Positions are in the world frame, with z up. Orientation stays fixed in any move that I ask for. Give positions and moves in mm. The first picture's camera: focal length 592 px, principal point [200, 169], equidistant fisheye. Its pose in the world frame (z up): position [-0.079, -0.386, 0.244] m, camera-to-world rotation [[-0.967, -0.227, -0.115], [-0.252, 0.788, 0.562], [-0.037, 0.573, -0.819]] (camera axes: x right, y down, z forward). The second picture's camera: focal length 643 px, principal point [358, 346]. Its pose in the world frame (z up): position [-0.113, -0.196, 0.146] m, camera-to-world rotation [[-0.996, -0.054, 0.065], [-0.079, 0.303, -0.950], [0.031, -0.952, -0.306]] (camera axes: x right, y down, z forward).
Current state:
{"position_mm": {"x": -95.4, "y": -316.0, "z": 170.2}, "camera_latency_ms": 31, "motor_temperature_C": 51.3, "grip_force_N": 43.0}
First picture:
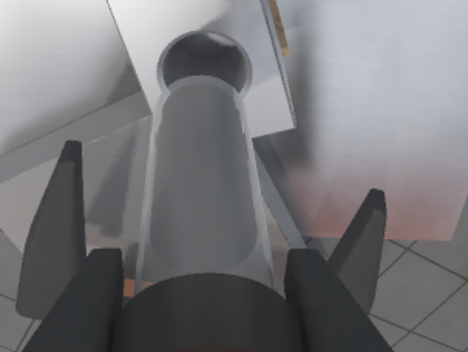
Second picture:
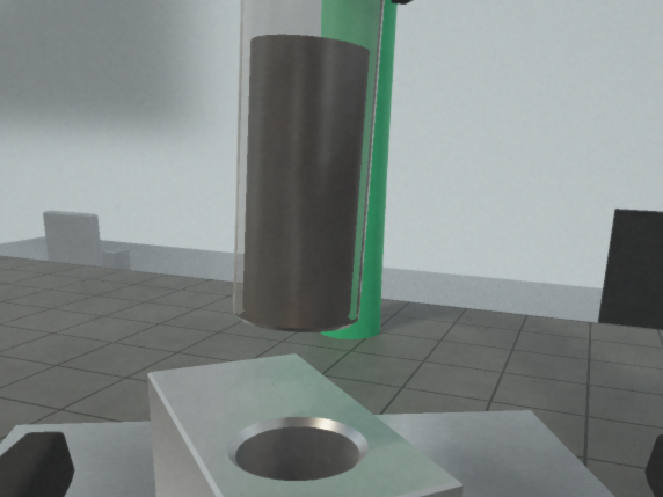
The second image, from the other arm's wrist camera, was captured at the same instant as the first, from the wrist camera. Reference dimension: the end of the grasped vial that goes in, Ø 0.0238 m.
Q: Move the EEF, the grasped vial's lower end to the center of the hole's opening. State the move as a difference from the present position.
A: {"x": -0.5, "y": 0.7, "z": -26.4}
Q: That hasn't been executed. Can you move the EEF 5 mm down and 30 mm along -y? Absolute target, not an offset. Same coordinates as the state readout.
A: {"x": -95.4, "y": -346.0, "z": 165.2}
